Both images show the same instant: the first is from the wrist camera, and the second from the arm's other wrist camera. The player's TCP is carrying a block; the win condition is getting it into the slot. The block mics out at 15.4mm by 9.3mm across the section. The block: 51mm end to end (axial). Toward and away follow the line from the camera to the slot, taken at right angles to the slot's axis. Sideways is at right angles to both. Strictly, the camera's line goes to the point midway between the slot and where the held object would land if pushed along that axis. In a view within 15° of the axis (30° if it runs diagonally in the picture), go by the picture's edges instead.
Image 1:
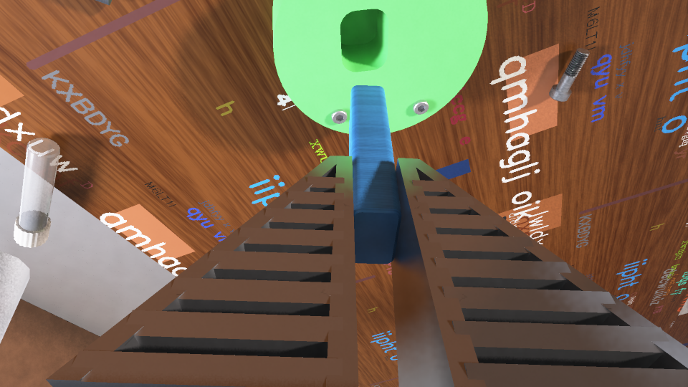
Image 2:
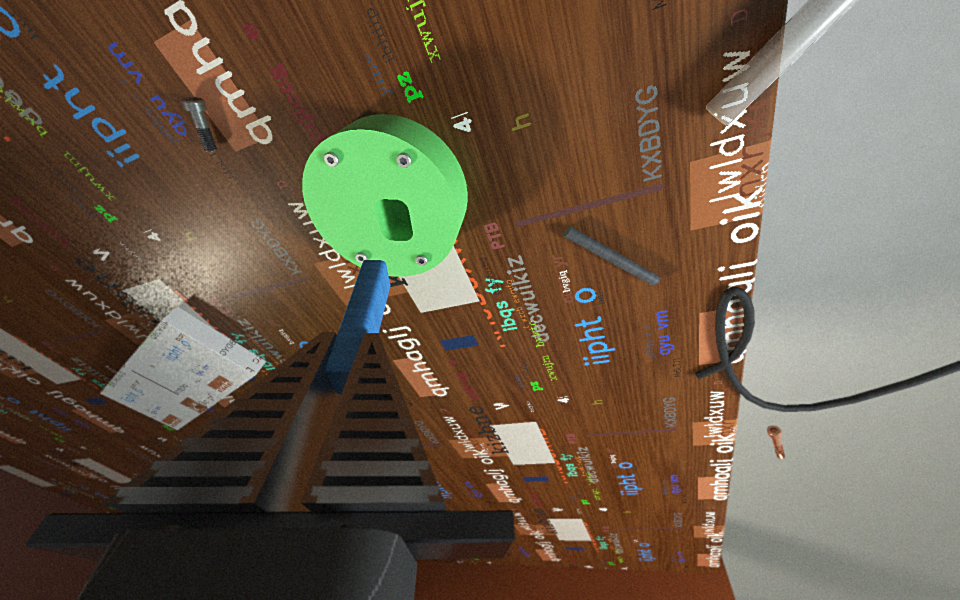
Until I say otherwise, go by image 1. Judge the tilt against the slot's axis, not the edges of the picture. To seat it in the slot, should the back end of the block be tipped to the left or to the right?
right
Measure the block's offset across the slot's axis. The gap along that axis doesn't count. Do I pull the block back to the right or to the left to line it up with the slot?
right
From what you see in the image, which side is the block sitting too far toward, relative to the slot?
The left
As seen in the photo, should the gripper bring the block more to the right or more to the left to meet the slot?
It should bring it more to the right.
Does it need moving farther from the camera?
Yes.
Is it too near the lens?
Yes
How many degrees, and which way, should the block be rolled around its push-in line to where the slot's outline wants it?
5° counterclockwise.
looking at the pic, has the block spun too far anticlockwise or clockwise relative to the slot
clockwise
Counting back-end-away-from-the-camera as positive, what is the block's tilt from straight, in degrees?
-8 degrees
